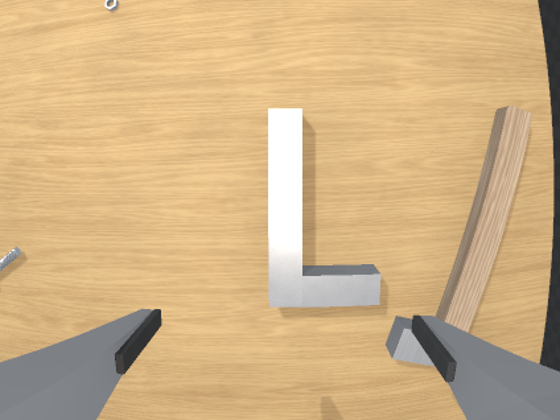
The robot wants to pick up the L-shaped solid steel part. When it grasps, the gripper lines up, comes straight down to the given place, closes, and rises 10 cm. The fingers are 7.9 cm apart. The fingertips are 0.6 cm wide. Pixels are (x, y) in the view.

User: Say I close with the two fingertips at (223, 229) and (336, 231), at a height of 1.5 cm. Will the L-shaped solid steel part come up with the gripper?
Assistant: Yes
